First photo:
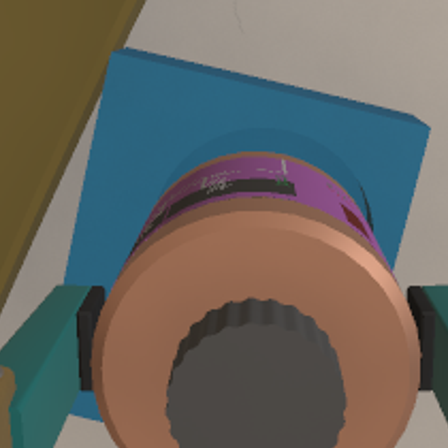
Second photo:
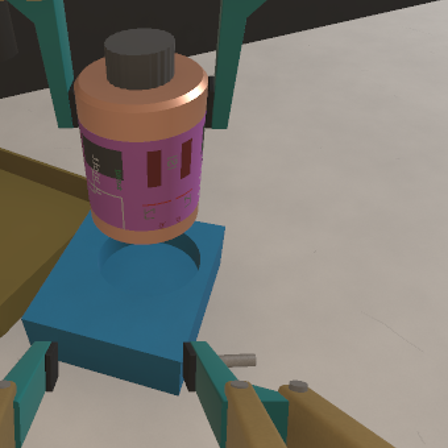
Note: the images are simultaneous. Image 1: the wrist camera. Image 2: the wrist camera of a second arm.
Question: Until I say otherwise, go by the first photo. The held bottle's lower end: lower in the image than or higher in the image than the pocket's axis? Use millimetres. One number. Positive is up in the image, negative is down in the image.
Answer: +0.7
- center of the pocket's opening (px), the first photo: x=262, y=238
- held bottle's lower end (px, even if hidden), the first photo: x=256, y=267
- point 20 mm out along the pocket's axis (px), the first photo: x=262, y=258
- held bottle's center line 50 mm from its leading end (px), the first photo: x=256, y=344
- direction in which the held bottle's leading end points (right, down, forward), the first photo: [0.00, -0.16, 0.99]
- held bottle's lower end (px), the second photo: x=144, y=211
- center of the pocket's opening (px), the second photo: x=148, y=257
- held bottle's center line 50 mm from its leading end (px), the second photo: x=141, y=113
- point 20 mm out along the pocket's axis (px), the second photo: x=147, y=228
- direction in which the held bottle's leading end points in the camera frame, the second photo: [0.06, 0.67, 0.74]
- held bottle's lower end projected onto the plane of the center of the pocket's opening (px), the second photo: x=145, y=256
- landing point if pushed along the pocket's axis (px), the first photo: x=256, y=235
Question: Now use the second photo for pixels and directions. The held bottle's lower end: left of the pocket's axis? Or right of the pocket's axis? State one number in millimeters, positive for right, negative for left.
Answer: -1.5
